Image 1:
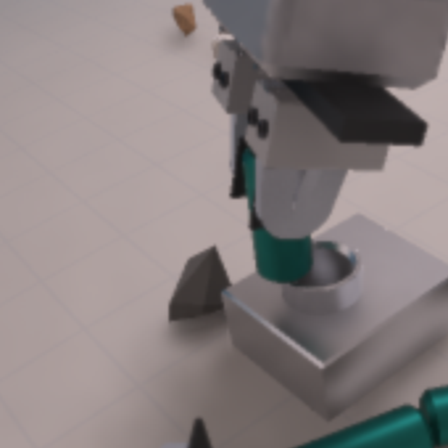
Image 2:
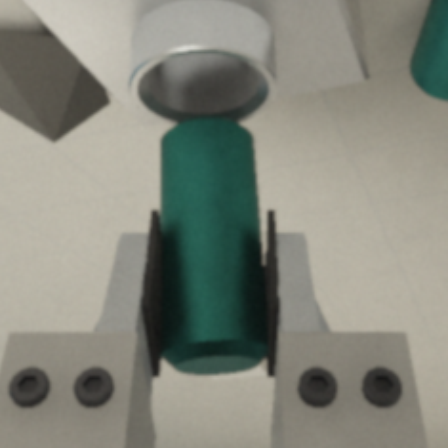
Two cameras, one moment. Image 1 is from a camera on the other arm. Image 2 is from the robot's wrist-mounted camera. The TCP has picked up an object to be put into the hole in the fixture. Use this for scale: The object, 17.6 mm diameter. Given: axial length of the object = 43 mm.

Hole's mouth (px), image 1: [319, 263]
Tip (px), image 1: [285, 269]
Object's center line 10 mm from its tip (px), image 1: [282, 243]
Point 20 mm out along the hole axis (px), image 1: [315, 209]
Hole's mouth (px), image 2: [203, 92]
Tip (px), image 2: [206, 134]
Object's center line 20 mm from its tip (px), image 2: [211, 233]
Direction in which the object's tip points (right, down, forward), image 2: [-0.06, -0.88, 0.48]
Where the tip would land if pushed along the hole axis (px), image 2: [206, 125]
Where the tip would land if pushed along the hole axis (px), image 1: [285, 274]
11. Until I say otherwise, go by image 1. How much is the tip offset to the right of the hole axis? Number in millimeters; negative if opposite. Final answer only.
-10.9
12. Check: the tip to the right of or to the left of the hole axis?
Left
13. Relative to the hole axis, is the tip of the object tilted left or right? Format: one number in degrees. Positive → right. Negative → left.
-1
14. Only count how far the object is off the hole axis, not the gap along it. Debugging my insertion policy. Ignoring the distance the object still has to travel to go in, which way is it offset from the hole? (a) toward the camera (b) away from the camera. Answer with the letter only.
a
